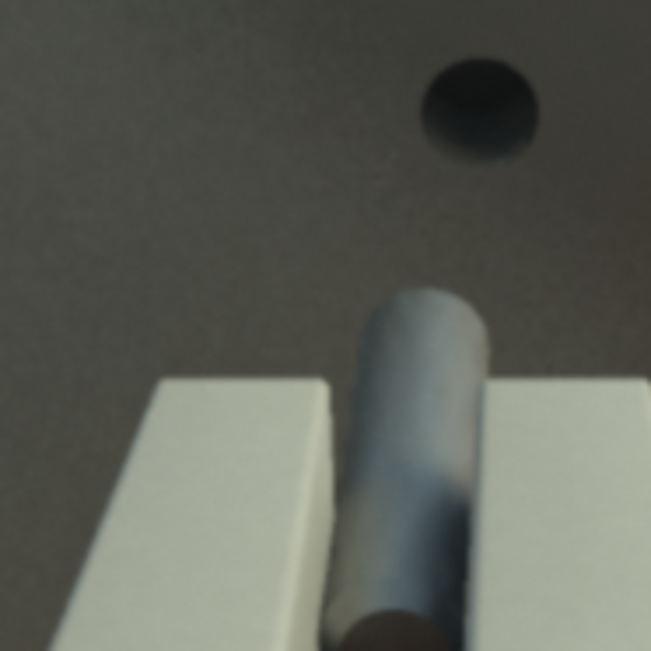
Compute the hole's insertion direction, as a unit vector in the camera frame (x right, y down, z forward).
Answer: [-0.04, -0.48, 0.87]
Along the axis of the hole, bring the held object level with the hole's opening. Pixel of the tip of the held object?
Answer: x=425, y=175
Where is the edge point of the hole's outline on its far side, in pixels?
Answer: x=480, y=170
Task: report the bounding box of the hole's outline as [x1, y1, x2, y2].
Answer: [420, 57, 538, 170]
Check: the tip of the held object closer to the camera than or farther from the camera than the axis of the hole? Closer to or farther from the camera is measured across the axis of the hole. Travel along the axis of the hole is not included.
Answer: farther
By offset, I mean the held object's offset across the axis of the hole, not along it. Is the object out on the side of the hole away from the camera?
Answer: Yes
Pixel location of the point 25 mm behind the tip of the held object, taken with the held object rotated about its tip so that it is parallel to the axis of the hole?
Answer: x=424, y=615
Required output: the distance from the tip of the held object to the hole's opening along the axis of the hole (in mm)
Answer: 20.4 mm
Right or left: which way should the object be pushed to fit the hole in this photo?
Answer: It should be pushed to the right.
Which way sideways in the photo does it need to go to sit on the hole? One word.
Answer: right
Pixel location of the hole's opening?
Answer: x=479, y=114
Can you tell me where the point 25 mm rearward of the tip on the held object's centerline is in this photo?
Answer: x=399, y=607
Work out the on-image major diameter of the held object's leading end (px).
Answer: 92 px
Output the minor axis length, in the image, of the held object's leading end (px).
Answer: 83 px
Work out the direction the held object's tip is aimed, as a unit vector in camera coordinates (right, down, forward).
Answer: [0.00, -0.47, 0.88]
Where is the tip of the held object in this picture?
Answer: x=425, y=341
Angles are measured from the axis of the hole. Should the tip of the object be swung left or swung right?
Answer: It should be swung left.
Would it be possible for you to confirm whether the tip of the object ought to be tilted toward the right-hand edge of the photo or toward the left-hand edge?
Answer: It ought to be tilted toward the left-hand edge.
